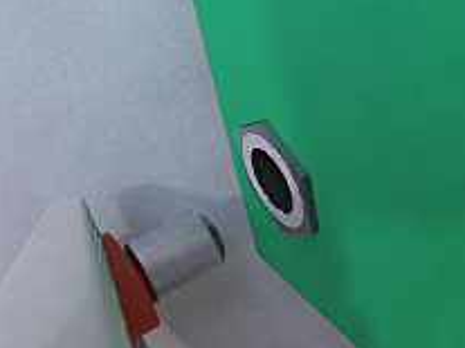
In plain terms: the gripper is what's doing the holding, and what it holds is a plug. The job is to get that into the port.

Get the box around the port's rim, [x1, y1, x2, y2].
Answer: [250, 147, 293, 213]
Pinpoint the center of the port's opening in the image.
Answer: [271, 181]
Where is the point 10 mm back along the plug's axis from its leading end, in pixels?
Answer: [155, 266]
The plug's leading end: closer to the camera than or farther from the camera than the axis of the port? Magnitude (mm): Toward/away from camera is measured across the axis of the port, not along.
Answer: 4.8 mm farther
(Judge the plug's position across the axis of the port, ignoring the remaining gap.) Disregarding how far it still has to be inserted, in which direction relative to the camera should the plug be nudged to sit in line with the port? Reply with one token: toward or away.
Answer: toward
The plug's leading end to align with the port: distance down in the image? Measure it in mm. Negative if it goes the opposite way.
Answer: -2.7
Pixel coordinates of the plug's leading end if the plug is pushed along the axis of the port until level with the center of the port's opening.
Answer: [270, 202]
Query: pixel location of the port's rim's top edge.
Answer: [253, 148]
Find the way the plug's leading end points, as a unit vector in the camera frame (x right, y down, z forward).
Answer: [0.87, -0.48, 0.09]
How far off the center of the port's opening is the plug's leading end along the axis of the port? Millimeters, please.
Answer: 10.4 mm
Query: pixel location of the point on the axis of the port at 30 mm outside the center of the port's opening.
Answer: [92, 279]
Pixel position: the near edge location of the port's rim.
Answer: [283, 174]
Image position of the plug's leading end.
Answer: [212, 235]
